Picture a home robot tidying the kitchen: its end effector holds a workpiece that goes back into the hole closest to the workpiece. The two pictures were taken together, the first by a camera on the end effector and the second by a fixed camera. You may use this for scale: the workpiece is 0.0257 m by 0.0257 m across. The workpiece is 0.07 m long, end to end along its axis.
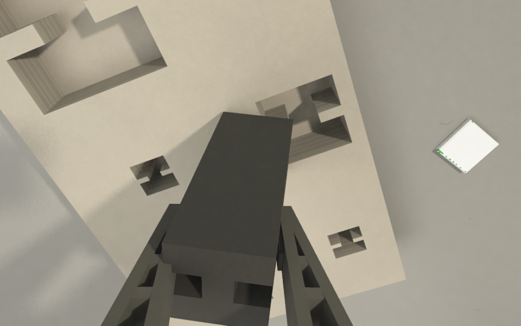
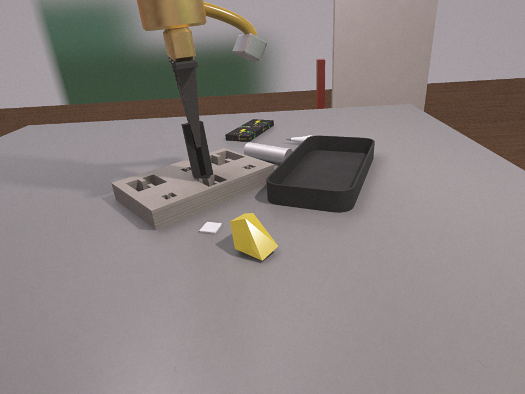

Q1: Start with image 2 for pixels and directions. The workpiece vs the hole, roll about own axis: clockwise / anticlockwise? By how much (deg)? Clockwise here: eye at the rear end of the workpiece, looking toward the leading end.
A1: 24 degrees clockwise

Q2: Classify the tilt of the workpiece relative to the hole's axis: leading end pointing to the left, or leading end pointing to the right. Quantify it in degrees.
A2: 4 degrees right

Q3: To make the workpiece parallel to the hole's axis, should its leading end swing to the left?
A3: yes

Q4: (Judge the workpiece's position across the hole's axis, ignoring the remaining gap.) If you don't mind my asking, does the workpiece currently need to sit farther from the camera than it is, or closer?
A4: closer

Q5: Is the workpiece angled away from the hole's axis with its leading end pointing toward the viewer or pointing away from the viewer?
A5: toward

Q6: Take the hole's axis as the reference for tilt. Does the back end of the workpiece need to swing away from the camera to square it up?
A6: No
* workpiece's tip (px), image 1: [256, 145]
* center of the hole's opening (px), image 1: [305, 123]
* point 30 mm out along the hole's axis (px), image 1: [317, 162]
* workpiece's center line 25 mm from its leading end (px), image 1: [246, 183]
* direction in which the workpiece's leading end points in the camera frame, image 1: [0.12, -0.53, 0.84]
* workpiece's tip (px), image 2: [202, 174]
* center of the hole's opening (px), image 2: [212, 180]
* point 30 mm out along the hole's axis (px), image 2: [209, 158]
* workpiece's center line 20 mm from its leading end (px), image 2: [199, 160]
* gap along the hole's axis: 2.7 mm
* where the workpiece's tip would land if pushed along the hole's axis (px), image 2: [203, 176]
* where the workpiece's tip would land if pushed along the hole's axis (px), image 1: [256, 142]
